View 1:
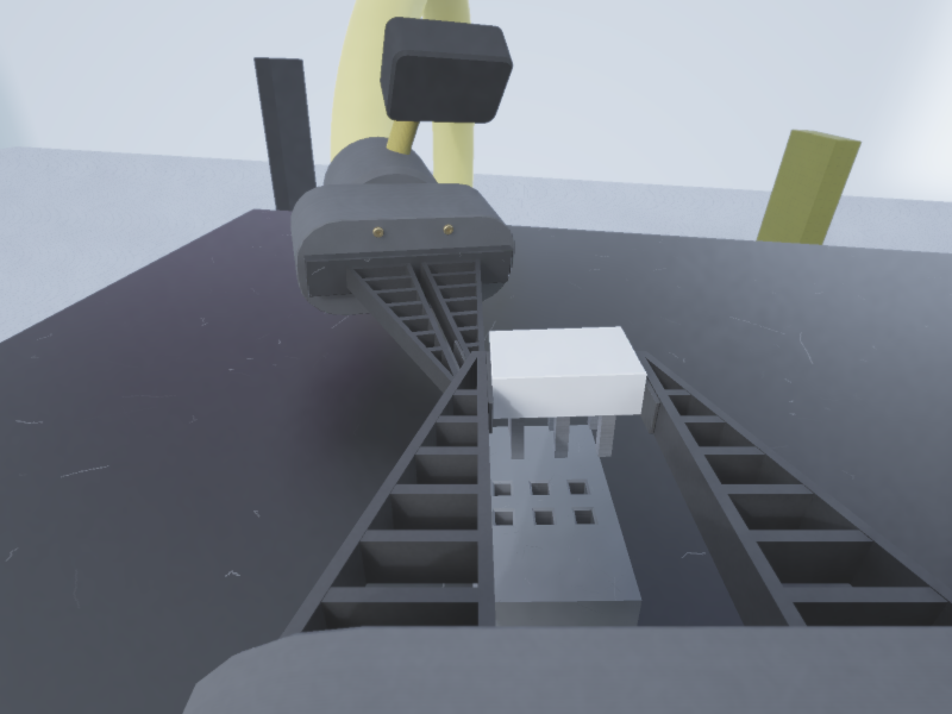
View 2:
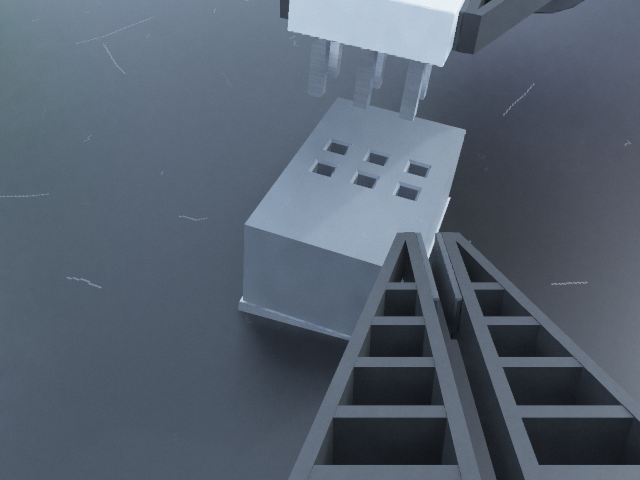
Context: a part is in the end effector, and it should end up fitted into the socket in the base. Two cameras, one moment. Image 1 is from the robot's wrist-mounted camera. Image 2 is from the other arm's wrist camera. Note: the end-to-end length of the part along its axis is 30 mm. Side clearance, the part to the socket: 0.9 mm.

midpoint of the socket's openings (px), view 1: (542, 501)
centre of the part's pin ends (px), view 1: (557, 439)
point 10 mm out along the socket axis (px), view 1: (543, 476)
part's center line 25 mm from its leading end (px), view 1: (560, 365)
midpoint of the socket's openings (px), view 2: (371, 168)
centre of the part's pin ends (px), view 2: (367, 94)
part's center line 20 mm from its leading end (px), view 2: (379, 19)
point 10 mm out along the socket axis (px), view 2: (376, 137)
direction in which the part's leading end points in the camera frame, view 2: [-0.09, 0.76, 0.64]
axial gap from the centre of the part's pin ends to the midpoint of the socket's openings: 22.7 mm
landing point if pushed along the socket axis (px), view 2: (356, 167)
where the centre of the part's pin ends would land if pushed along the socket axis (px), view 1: (554, 497)
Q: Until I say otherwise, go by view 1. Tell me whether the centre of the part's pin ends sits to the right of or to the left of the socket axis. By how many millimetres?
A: right, 3.6 mm
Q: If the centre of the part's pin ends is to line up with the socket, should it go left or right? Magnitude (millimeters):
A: left, 3.6 mm
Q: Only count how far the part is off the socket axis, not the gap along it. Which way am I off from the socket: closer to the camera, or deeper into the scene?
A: Deeper into the scene.
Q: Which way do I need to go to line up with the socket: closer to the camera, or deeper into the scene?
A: Closer to the camera.
